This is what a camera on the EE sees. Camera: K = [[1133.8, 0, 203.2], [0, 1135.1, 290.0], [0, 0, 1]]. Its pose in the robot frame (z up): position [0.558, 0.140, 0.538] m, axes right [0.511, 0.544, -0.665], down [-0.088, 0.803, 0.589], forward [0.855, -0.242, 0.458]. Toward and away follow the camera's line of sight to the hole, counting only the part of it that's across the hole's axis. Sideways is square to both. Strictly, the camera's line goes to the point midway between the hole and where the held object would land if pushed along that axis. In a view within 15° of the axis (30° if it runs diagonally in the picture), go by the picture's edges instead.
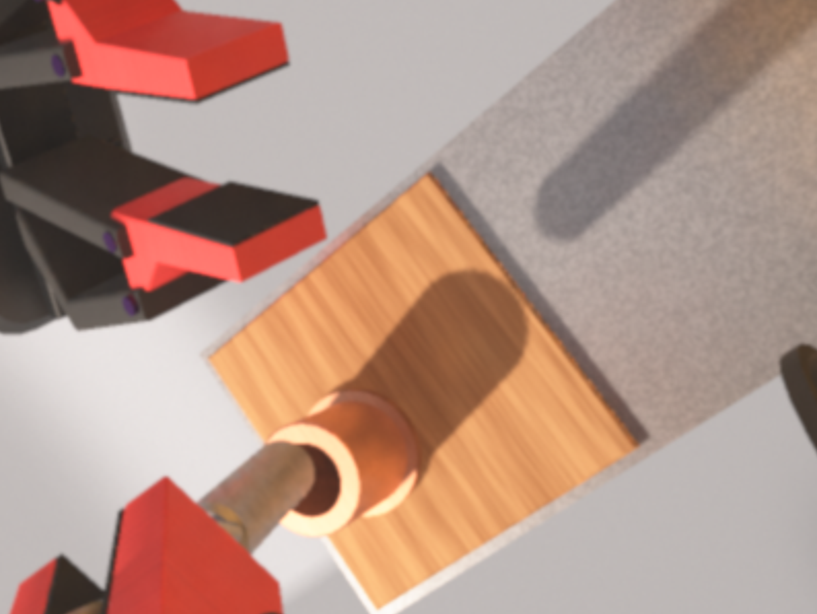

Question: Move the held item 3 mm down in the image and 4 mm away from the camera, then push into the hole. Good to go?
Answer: Not yet. Swing the held item's tail end 7 degrees up in the image and 9 degrees away from the camera, pivoting on its leading end. Then make that move, and guide it straight in.
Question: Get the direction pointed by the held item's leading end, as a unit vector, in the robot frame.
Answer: [0.98, -0.13, 0.14]
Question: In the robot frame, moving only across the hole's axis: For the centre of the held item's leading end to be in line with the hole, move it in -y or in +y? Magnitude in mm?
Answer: +y, 3 mm
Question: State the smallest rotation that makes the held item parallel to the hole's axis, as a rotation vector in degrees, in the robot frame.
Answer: [0, 8, 8]
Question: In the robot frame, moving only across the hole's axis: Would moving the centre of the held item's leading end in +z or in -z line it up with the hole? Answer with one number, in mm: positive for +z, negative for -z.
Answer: +4
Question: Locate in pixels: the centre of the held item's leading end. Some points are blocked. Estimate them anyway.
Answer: [284, 469]
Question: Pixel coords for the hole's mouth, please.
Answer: [306, 480]
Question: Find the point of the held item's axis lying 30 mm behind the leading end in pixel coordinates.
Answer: [230, 522]
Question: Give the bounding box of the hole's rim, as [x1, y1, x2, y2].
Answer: [273, 442, 341, 517]
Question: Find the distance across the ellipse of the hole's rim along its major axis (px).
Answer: 77 px
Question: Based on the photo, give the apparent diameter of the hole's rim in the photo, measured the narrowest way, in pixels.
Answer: 66 px
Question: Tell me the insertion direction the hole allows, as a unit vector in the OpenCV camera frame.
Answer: [0.51, -0.09, 0.86]
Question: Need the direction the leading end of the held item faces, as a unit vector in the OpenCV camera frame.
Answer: [0.33, -0.11, 0.94]
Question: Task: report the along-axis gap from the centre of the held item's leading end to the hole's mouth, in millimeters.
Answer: 12 mm
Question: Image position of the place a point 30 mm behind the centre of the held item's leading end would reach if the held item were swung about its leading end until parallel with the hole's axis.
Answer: [193, 514]
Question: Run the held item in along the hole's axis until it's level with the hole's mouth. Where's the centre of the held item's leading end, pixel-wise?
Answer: [314, 454]
